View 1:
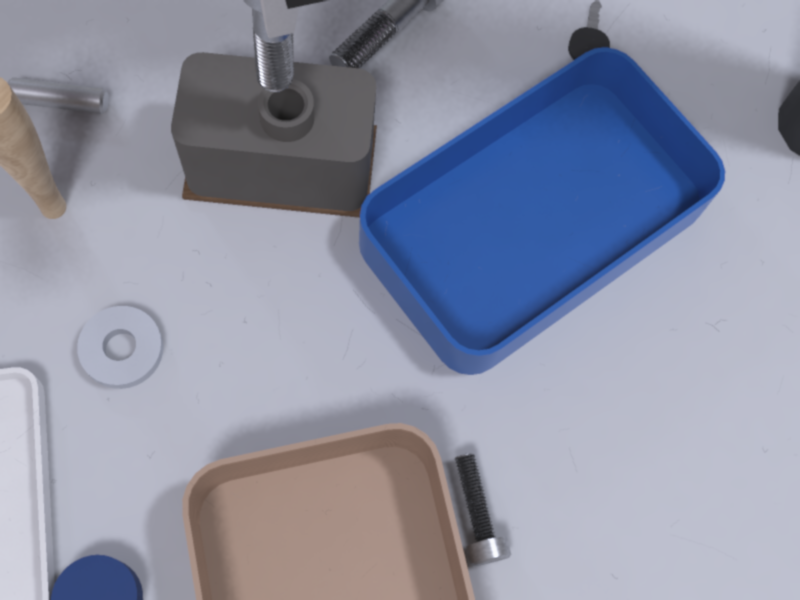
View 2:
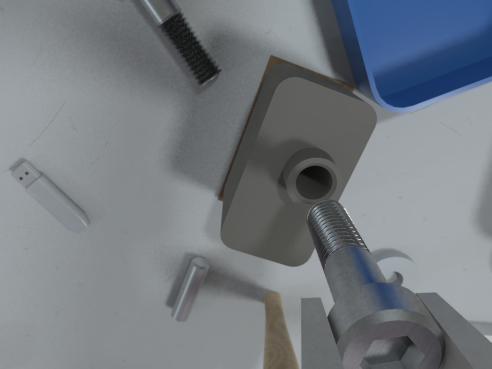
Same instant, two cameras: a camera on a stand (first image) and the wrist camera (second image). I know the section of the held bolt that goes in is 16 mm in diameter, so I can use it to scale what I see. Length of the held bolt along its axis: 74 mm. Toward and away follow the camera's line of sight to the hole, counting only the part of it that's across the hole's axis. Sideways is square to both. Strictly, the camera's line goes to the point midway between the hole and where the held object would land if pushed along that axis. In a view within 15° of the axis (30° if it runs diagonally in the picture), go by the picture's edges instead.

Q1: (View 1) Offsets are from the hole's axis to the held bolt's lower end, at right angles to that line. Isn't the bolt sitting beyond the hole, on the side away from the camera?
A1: No

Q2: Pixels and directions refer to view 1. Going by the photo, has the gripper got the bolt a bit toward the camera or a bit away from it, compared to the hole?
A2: A bit toward the camera, 1 mm.

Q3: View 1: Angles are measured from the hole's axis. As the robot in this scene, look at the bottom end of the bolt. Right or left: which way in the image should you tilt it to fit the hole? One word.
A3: right

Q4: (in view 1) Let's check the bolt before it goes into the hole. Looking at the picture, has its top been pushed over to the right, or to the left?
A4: Right

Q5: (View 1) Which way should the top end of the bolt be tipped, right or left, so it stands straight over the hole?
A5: It should be tipped left.

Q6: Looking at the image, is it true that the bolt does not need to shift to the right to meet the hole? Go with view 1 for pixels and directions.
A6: No

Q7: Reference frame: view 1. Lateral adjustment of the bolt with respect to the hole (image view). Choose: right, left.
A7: Right

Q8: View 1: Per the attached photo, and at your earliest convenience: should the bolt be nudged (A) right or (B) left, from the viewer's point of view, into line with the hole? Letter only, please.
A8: A
